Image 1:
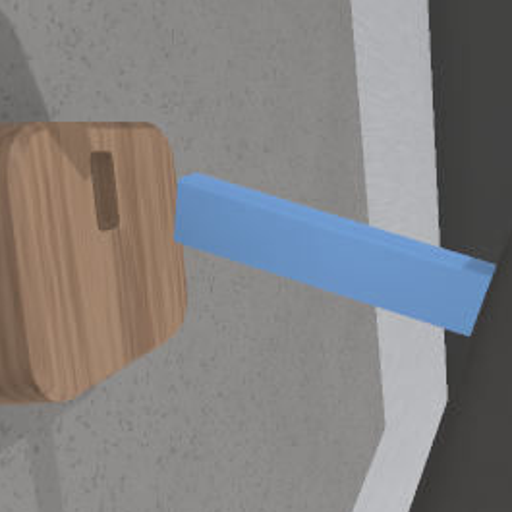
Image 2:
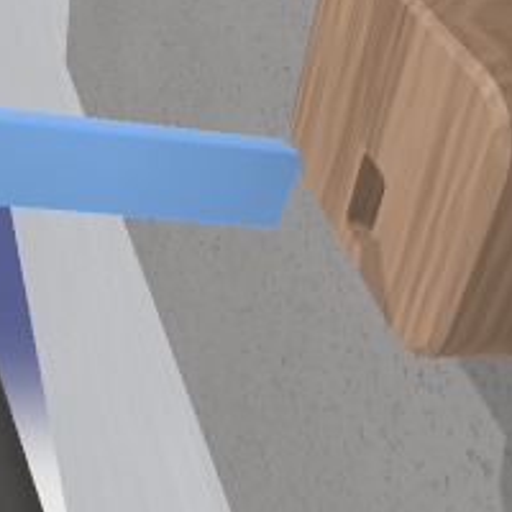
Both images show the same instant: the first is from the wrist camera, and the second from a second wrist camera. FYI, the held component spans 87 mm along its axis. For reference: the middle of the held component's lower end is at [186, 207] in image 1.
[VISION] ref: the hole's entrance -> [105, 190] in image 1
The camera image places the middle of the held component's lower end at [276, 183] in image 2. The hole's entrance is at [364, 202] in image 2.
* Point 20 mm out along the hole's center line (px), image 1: [220, 186]
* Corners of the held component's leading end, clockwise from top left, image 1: [177, 179], [199, 171], [194, 233], [173, 243]
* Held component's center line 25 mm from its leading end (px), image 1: [315, 248]
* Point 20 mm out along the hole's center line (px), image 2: [228, 206]
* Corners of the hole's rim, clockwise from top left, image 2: [364, 148], [387, 181], [365, 255], [344, 220]
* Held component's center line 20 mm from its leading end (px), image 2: [159, 171]
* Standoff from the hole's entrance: 13.4 mm
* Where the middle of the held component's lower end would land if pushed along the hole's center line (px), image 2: [368, 180]
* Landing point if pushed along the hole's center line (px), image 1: [109, 210]
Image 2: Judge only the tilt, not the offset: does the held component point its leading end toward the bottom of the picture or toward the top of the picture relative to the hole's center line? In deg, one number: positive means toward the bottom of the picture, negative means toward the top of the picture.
+6
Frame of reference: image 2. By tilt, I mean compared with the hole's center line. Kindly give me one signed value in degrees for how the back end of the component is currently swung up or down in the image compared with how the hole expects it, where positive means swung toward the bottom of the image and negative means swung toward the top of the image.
-6°
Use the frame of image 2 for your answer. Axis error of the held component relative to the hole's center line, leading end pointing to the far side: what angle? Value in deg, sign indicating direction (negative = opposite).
+20
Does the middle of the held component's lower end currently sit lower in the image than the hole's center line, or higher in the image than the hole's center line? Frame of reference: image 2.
Higher
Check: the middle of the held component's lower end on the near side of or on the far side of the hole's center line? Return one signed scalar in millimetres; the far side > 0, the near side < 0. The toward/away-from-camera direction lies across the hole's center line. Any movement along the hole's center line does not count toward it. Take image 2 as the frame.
-1.8
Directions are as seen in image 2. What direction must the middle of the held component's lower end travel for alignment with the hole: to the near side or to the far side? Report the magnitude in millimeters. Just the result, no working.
Far side, 1.8 mm
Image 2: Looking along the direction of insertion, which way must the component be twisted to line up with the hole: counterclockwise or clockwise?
clockwise
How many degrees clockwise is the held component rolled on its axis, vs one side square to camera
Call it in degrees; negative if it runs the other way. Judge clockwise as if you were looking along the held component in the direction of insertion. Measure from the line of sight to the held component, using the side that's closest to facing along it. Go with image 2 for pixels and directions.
+25
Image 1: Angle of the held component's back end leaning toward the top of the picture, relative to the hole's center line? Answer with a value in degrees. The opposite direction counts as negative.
-18
